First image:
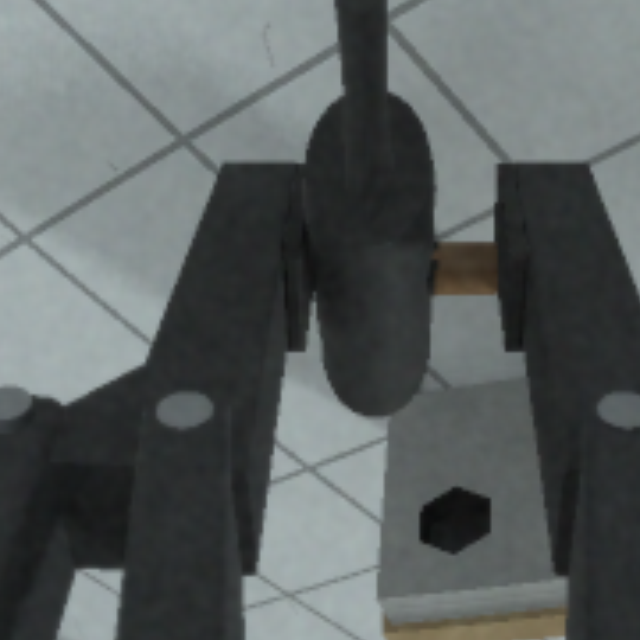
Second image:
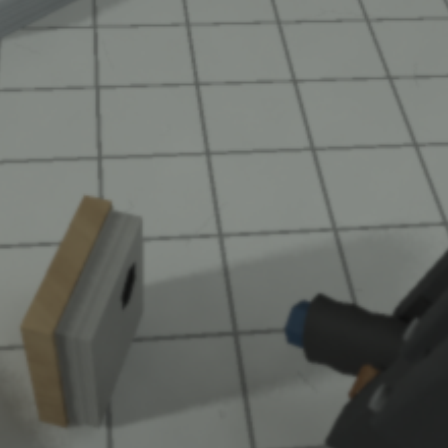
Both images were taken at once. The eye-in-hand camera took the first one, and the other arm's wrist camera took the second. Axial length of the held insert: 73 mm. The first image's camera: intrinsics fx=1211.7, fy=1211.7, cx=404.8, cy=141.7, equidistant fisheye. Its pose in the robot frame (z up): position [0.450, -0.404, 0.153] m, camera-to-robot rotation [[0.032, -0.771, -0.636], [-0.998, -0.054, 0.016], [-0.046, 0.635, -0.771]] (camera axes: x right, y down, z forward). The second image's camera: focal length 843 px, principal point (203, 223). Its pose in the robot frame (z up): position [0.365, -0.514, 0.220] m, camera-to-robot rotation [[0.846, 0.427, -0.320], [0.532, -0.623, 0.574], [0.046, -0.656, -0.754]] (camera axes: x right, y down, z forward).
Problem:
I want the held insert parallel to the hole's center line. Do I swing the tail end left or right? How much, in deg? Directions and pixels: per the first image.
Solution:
10 degrees left

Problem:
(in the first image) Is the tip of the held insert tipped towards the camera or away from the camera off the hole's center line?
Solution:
away

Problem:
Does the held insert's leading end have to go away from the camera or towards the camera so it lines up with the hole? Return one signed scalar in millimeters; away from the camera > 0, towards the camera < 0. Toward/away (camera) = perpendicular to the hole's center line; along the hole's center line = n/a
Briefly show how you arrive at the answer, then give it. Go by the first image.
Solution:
The first image: tip at (376, 361), hole at (454, 519)
The second image: tip at (294, 320), hole at (128, 285)
Let g be the gap along the axis, d the offset away from the first image's camera, and s the offset to the right in the first image
s ≈ -0.7 mm
In the first image it looks 23.1 mm out along the axis: 0.58 g + 0.81 d = 23.1
In the second image it looks 41.0 mm out along the axis: 0.98 g + 0.19 d - 0.05 s = 41.0
Solving: g = 42.1 mm, d = -1.6 mm
Final answer: 1.6
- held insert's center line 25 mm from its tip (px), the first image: (372, 261)
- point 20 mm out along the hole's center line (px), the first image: (421, 447)
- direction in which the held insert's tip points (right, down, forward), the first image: [0.00, 0.60, 0.80]
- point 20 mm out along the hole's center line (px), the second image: (205, 304)
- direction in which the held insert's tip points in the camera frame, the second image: [-0.84, -0.25, 0.47]
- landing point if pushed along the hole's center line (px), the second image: (128, 281)
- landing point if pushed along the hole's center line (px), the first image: (455, 530)

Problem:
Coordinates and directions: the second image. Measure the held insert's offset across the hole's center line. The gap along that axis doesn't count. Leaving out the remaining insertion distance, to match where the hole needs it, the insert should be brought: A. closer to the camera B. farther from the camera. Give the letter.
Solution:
B

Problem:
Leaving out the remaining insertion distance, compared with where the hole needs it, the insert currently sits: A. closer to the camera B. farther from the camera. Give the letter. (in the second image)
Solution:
A

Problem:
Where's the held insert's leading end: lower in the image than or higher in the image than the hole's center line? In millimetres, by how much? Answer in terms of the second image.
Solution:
1.1 mm higher

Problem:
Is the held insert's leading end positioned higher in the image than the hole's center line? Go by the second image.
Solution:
yes
